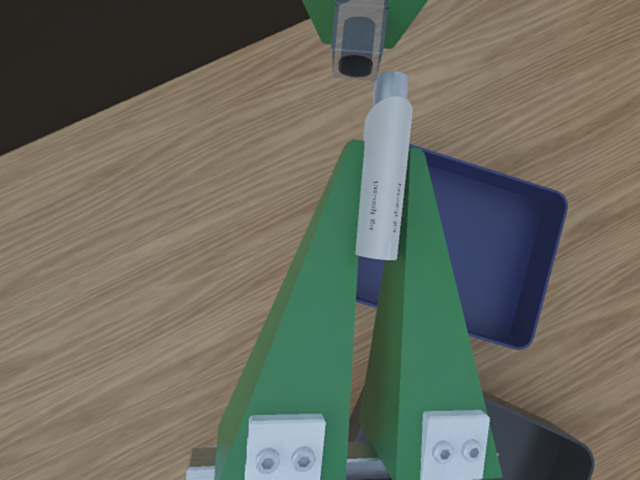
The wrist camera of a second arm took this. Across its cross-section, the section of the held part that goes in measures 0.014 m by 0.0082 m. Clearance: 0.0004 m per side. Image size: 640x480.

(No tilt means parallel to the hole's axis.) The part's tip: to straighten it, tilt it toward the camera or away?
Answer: Toward, by 2°.
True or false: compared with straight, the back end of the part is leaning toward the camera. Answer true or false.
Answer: true
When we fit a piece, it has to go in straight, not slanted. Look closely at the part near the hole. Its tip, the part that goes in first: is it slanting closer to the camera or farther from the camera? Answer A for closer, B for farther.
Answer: B
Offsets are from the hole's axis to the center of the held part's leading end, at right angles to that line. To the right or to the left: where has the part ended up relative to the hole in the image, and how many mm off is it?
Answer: To the right, 10 mm
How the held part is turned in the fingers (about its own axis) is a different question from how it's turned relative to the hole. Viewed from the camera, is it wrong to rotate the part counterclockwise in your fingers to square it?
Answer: Yes
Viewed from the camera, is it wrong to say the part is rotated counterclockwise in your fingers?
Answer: No
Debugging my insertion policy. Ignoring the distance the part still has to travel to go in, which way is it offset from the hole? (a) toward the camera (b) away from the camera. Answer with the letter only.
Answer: a
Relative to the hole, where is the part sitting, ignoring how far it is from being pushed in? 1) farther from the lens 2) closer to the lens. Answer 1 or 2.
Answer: 2
